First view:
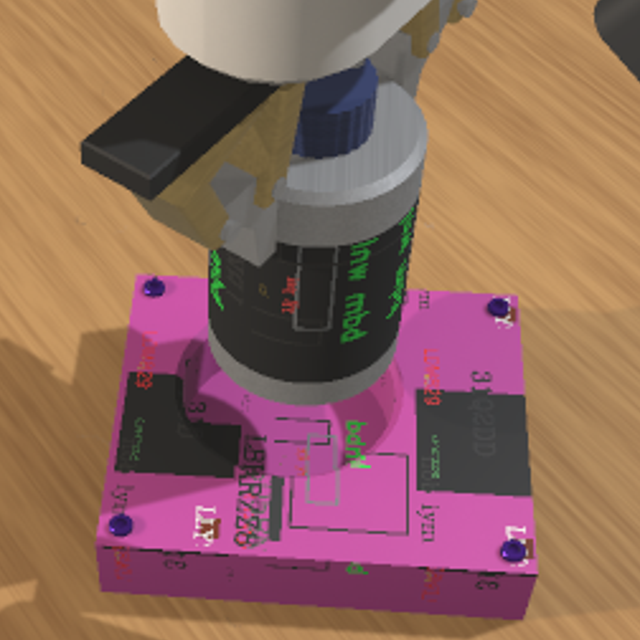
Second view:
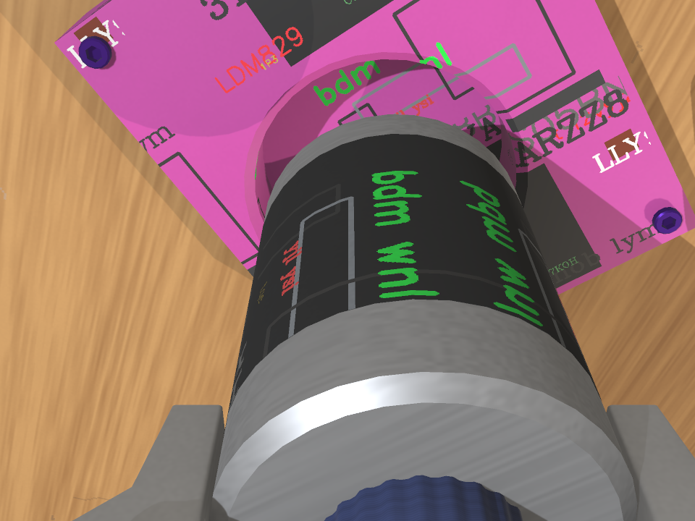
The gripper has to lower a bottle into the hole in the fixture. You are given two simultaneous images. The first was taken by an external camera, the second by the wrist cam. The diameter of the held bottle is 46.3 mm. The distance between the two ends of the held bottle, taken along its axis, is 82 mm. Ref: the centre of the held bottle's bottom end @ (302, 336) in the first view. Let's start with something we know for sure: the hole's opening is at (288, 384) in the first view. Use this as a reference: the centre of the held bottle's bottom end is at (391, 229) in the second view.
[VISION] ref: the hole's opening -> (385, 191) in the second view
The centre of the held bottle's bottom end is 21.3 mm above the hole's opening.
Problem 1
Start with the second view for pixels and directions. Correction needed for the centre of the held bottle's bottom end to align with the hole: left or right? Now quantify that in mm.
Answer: 0 mm
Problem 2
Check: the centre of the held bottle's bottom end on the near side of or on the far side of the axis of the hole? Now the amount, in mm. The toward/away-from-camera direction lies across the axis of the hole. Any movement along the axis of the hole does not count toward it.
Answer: Near side, 3 mm
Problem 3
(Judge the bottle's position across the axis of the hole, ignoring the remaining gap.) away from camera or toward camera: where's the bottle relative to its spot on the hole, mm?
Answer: toward camera, 3 mm
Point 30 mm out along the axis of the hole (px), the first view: (293, 307)
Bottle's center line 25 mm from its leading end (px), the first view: (307, 267)
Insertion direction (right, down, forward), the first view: [0.01, 0.64, 0.77]
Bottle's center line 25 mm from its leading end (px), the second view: (399, 309)
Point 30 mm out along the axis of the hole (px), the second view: (393, 269)
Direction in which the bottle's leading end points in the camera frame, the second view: [0.00, -0.53, 0.85]
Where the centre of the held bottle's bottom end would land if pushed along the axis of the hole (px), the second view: (386, 178)
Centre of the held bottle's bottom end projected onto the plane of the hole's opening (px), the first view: (298, 390)
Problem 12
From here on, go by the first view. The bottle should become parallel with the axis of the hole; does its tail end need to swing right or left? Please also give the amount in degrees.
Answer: 0°
